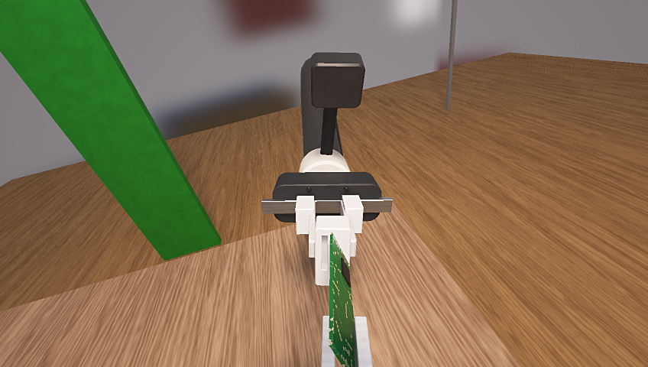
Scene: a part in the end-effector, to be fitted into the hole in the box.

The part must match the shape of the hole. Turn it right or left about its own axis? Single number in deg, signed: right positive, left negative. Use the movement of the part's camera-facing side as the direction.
25
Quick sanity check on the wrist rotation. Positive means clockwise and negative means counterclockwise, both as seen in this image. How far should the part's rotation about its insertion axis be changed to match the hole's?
25°
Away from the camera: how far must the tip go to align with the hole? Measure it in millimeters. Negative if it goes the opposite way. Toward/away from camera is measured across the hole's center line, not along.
9
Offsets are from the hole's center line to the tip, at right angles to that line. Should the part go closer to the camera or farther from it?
Farther
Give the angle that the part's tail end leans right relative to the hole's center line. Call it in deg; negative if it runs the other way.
0
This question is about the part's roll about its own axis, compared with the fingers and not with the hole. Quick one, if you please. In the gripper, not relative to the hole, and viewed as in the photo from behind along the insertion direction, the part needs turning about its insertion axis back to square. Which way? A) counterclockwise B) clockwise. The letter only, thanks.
B
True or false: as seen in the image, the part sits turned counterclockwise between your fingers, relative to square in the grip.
True
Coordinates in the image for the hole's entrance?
(324, 253)
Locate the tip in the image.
(339, 248)
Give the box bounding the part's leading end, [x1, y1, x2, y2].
[329, 232, 348, 264]
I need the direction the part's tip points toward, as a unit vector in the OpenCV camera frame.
[0.02, -0.37, 0.93]
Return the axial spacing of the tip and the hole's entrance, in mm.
8 mm
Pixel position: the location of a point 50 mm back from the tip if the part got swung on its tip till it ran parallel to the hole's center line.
(343, 322)
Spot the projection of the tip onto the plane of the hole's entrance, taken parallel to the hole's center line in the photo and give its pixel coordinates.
(339, 240)
